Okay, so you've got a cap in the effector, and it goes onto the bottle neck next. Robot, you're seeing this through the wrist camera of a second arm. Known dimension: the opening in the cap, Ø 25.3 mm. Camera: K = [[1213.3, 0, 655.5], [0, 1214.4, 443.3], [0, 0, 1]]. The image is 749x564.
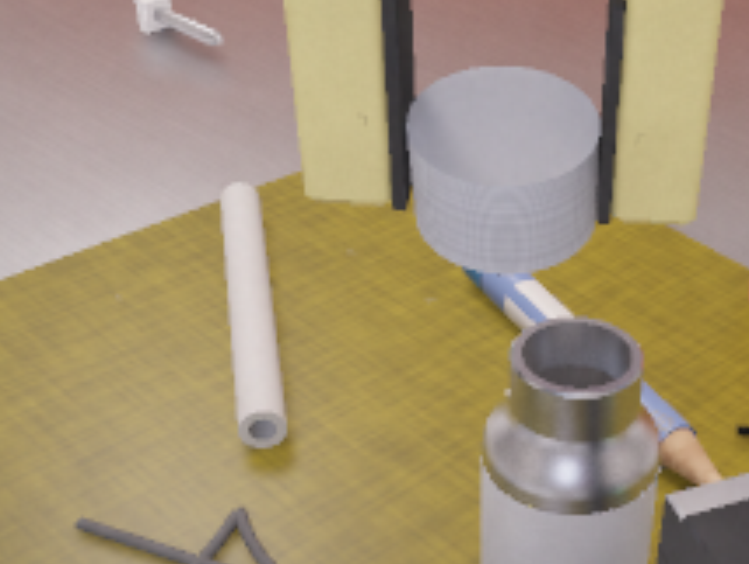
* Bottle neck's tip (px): [577, 353]
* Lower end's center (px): [506, 212]
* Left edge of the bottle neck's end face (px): [512, 351]
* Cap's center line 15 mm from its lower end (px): [504, 138]

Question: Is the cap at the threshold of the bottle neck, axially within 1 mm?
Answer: No
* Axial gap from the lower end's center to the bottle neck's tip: 28.2 mm
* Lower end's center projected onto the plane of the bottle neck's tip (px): [505, 350]

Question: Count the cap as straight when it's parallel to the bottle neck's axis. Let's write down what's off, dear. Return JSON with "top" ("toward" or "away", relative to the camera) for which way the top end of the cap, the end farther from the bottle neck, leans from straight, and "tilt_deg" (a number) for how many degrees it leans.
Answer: {"top": "toward", "tilt_deg": 11}

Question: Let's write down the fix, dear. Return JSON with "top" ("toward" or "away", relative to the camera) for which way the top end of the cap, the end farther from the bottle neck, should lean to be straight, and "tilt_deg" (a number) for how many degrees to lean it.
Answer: {"top": "away", "tilt_deg": 11}
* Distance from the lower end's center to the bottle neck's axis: 13.0 mm
